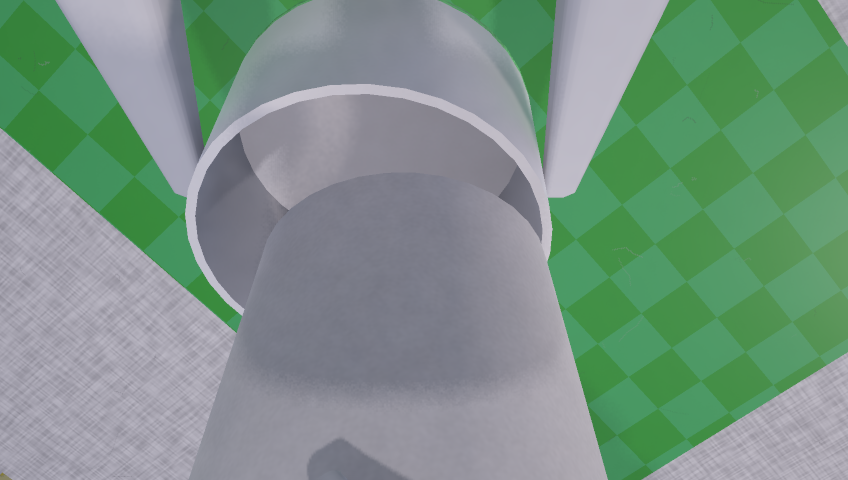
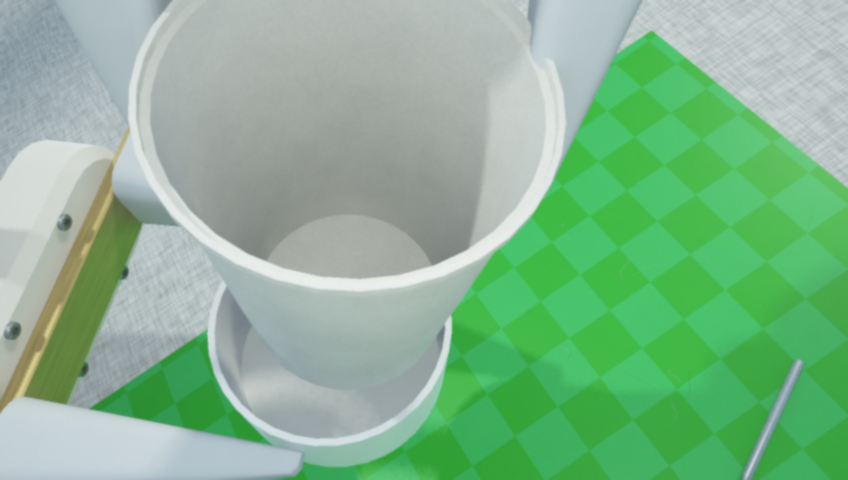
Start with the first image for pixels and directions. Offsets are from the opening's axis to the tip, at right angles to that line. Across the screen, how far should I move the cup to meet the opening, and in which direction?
6.6 mm to the left

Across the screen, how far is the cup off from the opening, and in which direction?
6.6 mm to the right

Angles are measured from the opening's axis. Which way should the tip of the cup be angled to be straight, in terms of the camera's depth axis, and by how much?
Away from the camera, 4.2°

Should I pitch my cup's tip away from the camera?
Yes.

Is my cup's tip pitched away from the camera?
No.

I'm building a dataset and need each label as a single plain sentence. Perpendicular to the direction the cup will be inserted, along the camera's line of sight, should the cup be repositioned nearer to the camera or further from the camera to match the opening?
It should be repositioned nearer to the camera.

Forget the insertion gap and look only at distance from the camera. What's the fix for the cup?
Move it toward the camera.

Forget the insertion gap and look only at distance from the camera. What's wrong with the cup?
Too far from the camera.
